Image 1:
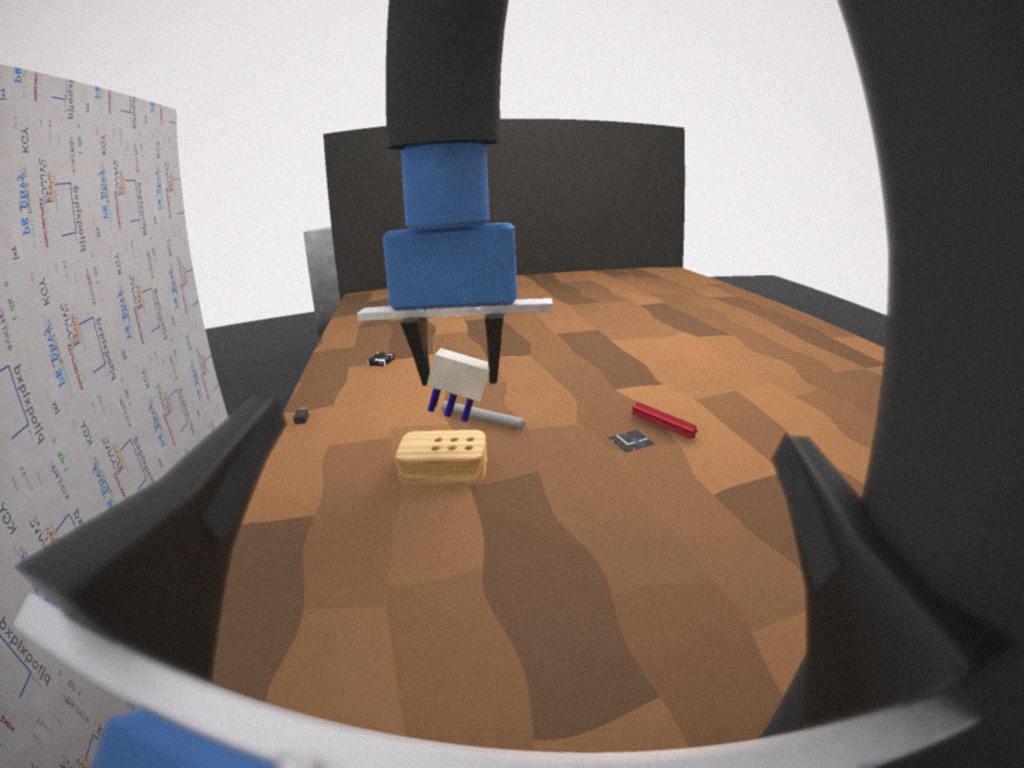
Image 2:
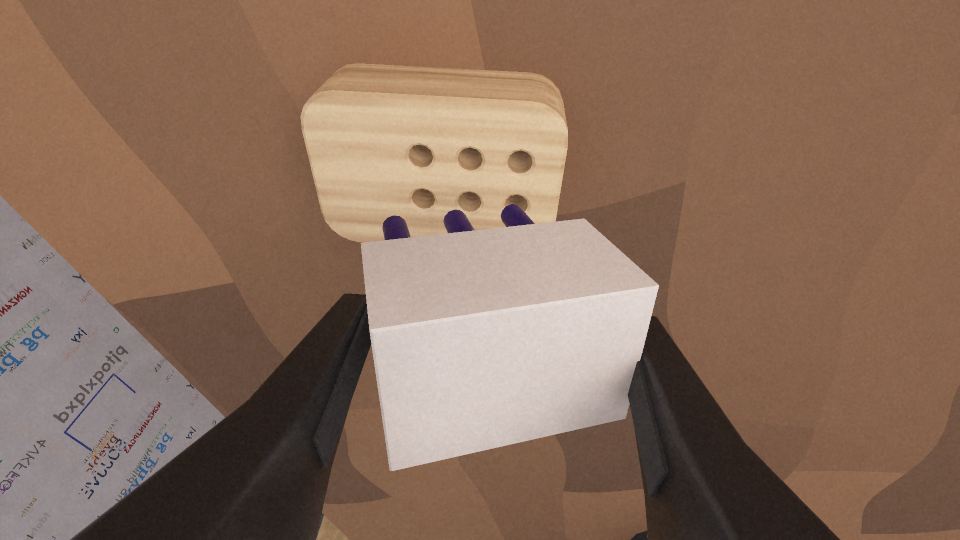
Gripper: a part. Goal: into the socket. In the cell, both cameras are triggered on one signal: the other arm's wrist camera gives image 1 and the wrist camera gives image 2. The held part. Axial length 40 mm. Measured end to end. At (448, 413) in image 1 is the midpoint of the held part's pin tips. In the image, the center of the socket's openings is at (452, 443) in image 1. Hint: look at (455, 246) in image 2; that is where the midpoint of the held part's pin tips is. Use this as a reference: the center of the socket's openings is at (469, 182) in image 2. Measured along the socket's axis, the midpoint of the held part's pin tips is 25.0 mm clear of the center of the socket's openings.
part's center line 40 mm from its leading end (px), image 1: (463, 359)
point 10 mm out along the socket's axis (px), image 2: (465, 204)
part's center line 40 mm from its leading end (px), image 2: (519, 381)
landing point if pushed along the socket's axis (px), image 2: (467, 185)
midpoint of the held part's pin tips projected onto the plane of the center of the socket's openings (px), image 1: (452, 444)
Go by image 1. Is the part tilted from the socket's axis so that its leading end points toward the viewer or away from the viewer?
toward
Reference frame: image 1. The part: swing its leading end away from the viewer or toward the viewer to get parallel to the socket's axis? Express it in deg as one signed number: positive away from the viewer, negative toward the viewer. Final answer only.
7
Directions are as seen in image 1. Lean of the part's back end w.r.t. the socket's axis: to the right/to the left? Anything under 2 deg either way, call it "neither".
right
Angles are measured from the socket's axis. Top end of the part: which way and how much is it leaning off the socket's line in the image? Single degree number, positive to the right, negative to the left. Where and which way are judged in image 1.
21°
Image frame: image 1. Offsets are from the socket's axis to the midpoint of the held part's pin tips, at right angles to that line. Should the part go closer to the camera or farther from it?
Farther
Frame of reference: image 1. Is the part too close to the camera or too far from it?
Too close
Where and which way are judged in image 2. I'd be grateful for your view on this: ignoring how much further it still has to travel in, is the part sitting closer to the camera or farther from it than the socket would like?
farther
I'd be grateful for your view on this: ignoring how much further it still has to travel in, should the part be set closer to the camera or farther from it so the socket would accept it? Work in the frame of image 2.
closer
